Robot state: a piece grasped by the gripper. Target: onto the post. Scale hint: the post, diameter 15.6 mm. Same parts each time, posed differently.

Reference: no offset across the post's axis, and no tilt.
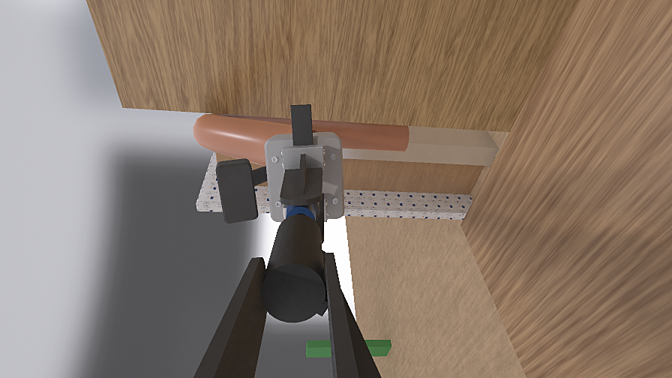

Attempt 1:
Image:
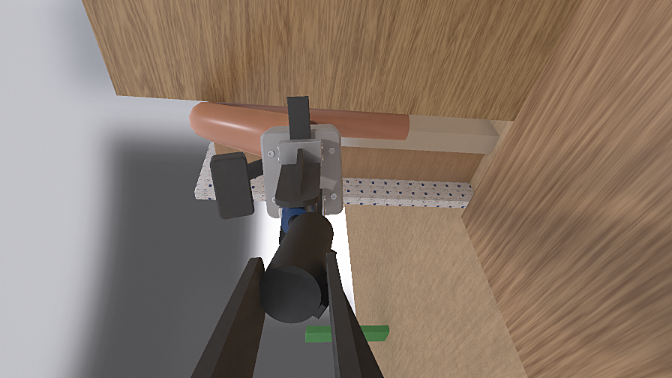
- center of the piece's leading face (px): (311, 232)
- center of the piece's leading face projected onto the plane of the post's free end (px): (311, 231)
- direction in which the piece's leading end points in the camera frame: [0.07, -0.25, 0.97]

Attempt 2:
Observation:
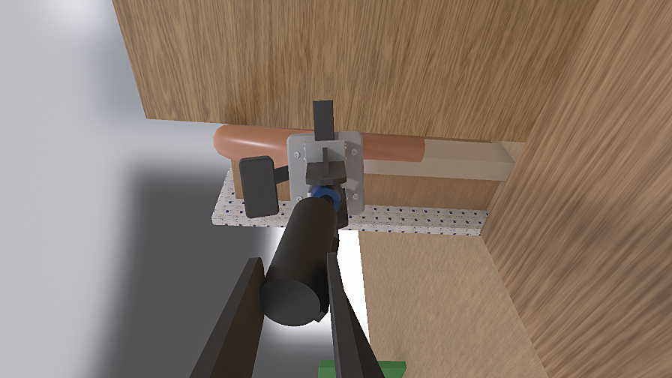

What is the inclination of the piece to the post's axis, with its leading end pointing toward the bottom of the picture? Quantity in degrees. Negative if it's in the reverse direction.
-18

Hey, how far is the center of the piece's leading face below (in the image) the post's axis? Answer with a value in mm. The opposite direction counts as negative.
0.6
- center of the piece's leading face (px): (314, 216)
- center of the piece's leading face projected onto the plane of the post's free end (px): (315, 208)
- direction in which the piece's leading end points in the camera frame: [0.11, -0.46, 0.88]

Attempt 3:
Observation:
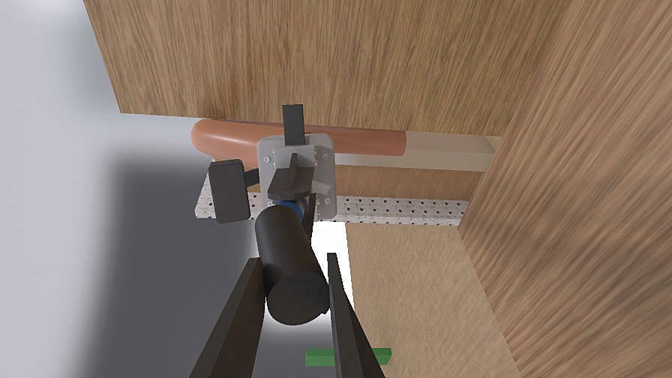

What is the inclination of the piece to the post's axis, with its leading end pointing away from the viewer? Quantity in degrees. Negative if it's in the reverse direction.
-6

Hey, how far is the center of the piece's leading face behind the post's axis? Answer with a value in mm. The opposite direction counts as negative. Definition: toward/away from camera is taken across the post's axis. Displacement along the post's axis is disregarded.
-1.6
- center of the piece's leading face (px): (277, 225)
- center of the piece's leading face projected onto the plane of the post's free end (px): (279, 217)
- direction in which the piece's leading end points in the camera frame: [-0.28, -0.35, 0.89]
